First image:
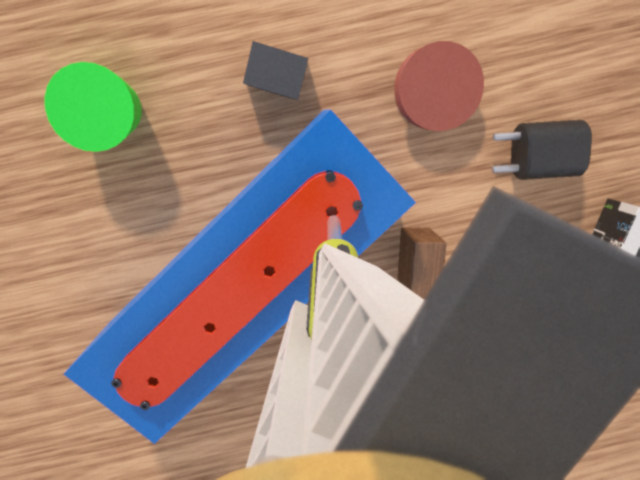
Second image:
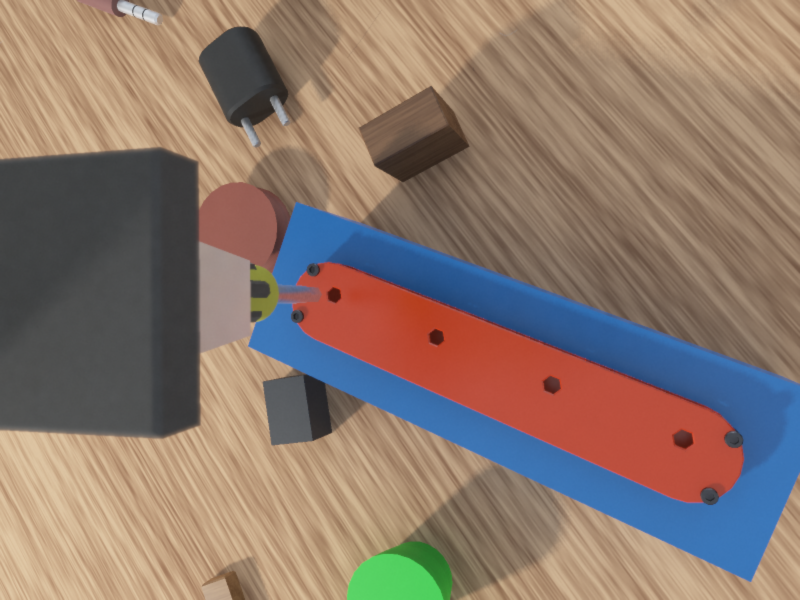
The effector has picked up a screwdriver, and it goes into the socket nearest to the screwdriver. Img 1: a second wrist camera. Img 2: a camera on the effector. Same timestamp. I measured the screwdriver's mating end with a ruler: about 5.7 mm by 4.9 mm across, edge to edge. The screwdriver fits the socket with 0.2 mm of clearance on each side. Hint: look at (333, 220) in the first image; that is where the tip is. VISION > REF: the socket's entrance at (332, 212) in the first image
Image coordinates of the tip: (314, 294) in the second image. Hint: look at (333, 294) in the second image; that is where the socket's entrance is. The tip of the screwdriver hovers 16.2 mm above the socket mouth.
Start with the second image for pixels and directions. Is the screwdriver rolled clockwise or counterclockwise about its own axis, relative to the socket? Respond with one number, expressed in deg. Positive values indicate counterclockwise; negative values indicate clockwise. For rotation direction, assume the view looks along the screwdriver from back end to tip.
+21
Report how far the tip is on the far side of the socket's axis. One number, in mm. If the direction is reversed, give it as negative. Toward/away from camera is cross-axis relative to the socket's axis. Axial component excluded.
-0.6
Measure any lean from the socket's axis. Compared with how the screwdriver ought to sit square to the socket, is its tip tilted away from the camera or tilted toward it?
Away from the camera
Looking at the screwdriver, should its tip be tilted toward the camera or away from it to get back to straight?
toward
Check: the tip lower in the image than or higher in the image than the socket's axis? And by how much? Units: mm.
0.2 mm lower
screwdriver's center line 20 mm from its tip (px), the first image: (334, 235)
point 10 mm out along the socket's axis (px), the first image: (333, 216)
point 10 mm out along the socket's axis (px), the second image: (321, 294)
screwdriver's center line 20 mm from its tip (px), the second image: (290, 294)
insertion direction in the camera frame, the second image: [0.34, 0.01, 0.94]
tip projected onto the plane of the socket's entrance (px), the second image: (335, 295)
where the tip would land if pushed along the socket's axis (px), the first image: (331, 213)
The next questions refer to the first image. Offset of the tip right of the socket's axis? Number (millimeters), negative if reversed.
-0.4
